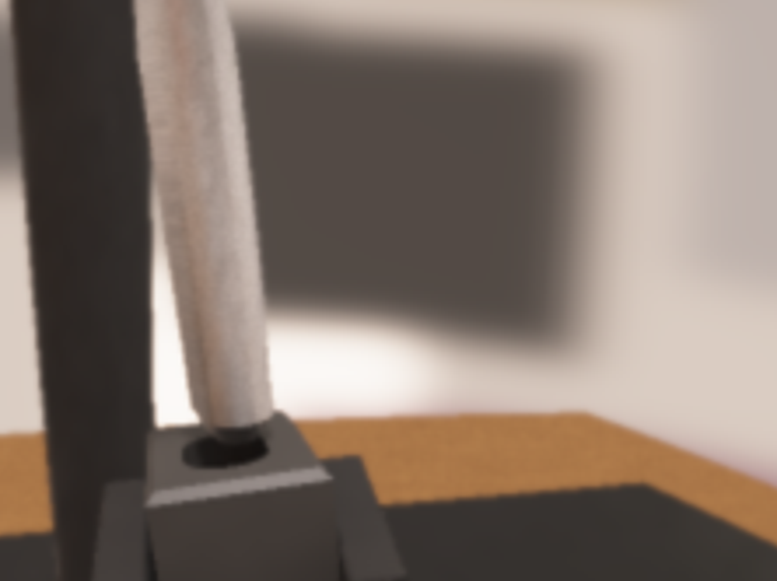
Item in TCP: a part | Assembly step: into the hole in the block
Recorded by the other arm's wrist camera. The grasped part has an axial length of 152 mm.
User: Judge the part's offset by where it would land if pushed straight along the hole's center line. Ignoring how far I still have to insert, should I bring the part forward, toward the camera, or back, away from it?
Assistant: I should bring it forward.
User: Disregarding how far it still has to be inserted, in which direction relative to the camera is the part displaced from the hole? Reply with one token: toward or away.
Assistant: away
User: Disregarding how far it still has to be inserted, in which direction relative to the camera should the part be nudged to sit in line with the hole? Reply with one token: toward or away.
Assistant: toward
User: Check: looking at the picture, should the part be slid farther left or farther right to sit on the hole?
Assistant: Farther left
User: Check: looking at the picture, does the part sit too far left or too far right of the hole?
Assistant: Too far right
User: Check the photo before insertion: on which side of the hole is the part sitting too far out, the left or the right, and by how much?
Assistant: The right, 1.7 mm
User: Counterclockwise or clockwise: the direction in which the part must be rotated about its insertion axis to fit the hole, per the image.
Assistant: clockwise
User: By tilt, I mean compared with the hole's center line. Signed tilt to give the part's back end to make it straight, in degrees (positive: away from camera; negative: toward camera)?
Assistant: +8°
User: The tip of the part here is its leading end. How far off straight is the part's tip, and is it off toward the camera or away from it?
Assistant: 8°, away from the camera
